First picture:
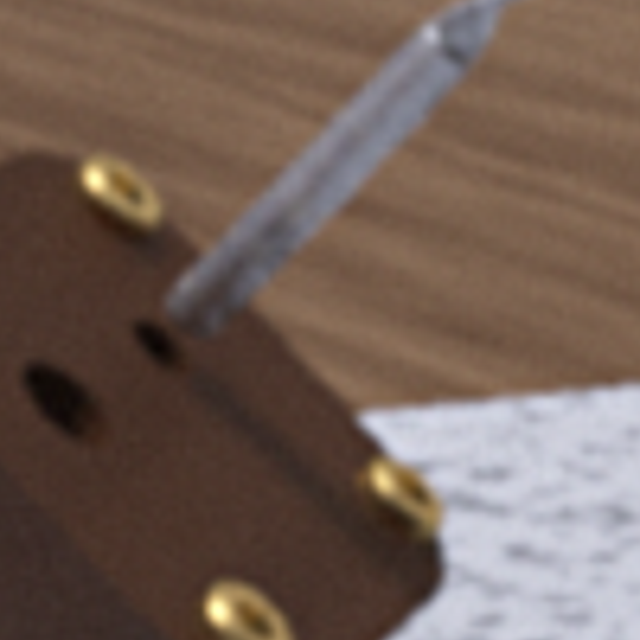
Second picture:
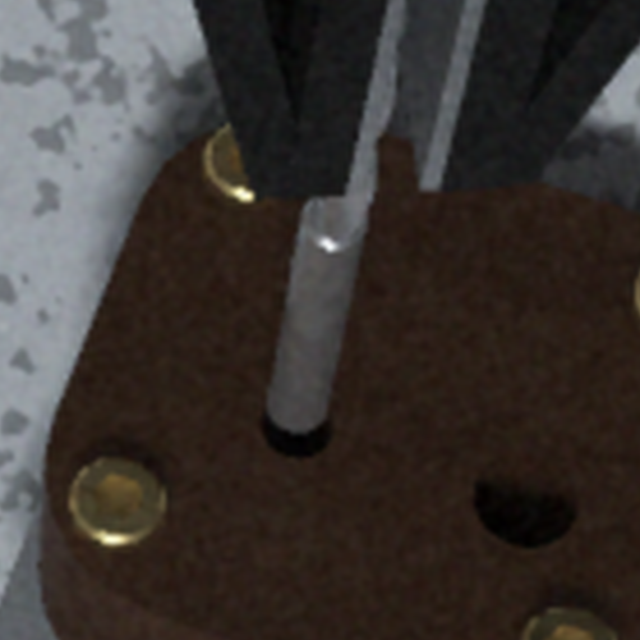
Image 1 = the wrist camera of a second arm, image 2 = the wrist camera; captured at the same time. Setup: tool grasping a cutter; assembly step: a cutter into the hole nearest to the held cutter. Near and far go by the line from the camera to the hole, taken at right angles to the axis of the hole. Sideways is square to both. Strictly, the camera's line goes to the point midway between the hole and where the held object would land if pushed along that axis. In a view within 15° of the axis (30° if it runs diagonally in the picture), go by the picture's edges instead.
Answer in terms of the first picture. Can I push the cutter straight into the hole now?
Yes. It's lined up and straight, so slide it straight in.
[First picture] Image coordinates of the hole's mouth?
(161, 347)
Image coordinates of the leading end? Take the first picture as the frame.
(186, 320)
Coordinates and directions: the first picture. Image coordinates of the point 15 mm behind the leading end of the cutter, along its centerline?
(359, 138)
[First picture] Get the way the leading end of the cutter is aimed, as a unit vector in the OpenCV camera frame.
[-0.62, 0.62, 0.48]
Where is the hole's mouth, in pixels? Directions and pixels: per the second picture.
(297, 425)
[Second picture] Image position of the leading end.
(296, 408)
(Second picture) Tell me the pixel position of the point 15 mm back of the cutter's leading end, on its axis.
(321, 286)
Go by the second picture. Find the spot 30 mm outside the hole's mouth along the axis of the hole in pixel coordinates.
(349, 167)
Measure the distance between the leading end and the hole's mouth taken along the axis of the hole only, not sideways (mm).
2.2
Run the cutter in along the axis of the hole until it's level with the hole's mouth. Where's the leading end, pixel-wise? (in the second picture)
(293, 424)
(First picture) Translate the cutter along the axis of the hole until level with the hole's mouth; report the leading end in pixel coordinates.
(163, 346)
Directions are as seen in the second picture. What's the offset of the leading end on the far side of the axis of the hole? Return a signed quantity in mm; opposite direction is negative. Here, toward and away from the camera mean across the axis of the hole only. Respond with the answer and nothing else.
0.0
